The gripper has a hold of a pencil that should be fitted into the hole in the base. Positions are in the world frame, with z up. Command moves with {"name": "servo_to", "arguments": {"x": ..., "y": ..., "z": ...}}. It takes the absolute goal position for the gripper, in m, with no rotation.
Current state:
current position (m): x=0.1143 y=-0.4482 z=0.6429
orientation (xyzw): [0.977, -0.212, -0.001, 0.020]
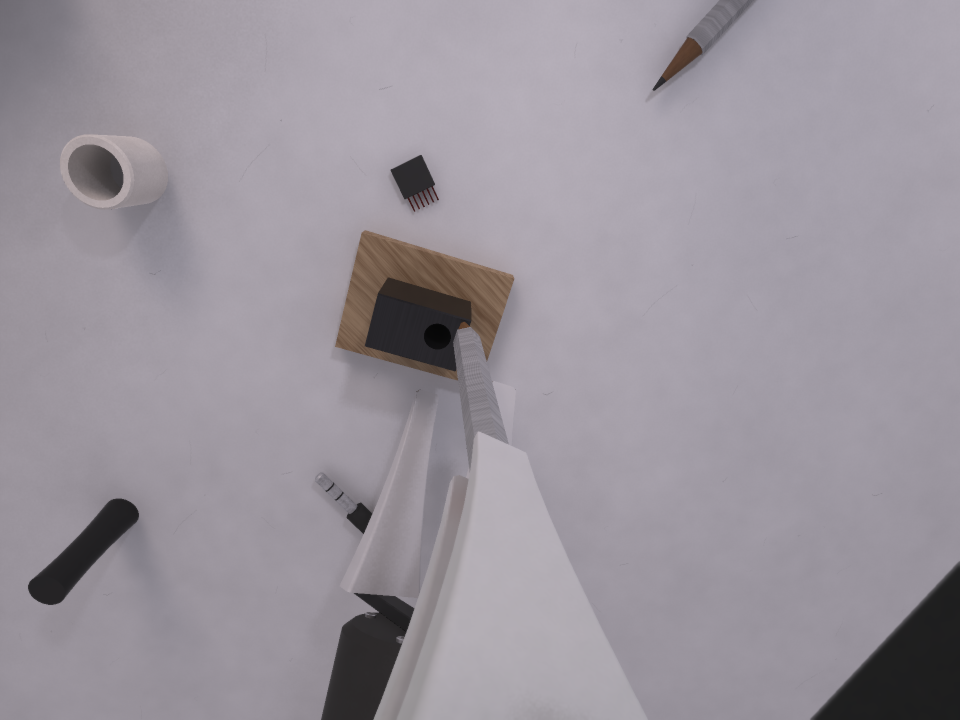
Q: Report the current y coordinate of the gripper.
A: -0.4482 m
